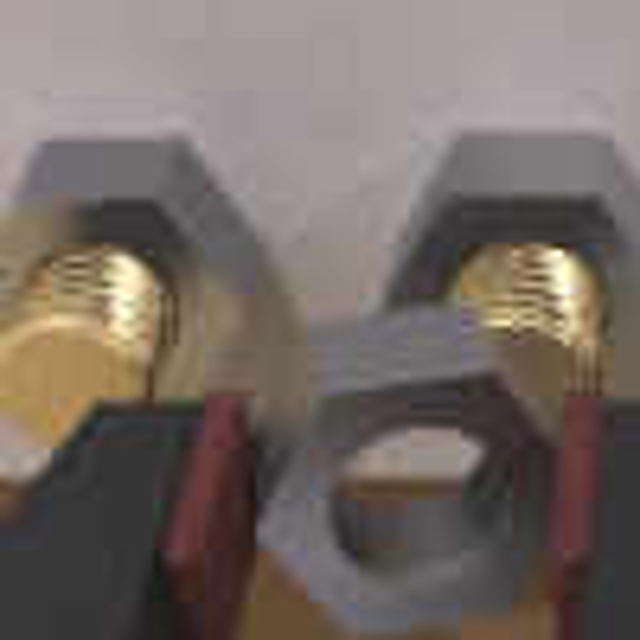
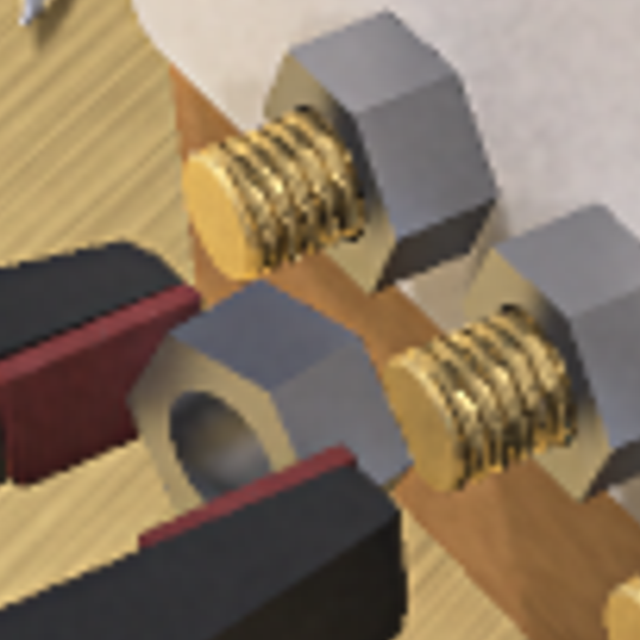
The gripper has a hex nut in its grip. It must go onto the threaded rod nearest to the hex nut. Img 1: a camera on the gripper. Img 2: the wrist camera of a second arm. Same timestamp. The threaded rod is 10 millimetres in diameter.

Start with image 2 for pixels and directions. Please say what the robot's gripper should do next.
Tilt the hex nut's rear end 8° toward the top of the picture and 13° to the far side, pivoting on its leading end. Shift the hex nut 4 mm toward the bottom of the picture and 5 mm to the near side. Then guide it straight on.
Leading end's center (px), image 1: x=400, y=431
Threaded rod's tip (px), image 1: x=515, y=389
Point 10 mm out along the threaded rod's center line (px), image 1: x=500, y=489
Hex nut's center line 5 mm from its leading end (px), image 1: x=412, y=476
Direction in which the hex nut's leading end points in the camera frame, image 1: [-0.25, -0.51, 0.82]
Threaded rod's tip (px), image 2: x=418, y=426
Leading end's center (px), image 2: x=316, y=401
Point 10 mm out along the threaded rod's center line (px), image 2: x=285, y=484
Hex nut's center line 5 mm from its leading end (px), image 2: x=261, y=435
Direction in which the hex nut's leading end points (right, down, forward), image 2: [0.69, -0.44, 0.58]
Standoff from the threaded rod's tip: 4 mm
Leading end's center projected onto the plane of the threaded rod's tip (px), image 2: x=368, y=378
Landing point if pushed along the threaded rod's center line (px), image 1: x=408, y=393
